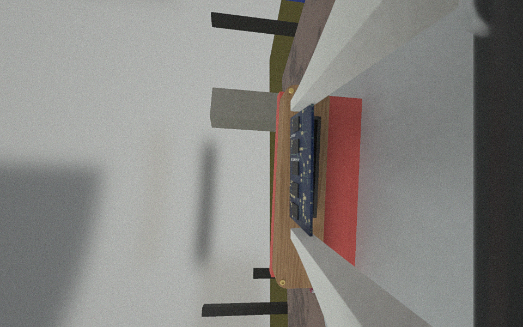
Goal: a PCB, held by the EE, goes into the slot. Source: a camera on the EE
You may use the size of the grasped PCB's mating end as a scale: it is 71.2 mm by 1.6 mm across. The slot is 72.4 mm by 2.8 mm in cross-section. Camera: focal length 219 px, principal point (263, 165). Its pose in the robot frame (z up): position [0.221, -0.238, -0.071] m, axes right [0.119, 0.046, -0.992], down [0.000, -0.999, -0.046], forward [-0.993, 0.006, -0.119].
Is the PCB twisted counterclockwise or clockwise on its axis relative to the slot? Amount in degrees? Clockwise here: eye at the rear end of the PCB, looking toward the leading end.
Counterclockwise, 3 degrees
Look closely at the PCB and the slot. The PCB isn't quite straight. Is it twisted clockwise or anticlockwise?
anticlockwise
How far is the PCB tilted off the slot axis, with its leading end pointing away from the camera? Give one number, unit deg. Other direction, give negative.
-1
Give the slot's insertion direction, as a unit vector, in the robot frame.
[-1.00, 0.00, 0.00]
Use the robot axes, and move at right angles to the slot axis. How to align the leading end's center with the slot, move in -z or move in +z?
-z
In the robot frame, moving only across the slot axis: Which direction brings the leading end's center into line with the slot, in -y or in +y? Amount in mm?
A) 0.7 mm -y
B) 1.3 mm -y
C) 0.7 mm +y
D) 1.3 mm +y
D
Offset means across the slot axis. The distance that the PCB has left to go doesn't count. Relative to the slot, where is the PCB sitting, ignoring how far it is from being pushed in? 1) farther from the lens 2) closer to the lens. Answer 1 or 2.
2
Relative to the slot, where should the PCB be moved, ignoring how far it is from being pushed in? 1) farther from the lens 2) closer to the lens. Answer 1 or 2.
1
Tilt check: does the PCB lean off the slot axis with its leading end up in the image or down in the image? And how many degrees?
Up, 2 degrees
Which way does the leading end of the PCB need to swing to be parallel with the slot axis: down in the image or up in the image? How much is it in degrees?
Down, 2 degrees
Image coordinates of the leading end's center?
(290, 167)
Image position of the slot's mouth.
(313, 166)
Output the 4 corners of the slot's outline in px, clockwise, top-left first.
(314, 119), (317, 120), (313, 213), (310, 213)
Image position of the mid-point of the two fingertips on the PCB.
(297, 169)
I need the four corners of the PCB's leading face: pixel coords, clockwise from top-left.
(290, 120), (292, 120), (291, 214), (289, 214)
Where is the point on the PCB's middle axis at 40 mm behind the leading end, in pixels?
(310, 170)
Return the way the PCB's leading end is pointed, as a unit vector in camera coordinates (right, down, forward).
[-0.14, -0.03, 0.99]
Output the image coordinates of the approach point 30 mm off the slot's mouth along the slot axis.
(330, 167)
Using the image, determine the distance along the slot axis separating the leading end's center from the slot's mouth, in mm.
5.6 mm
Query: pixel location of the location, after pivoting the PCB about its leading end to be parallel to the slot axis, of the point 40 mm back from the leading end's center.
(308, 168)
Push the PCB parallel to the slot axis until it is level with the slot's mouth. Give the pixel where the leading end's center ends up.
(289, 167)
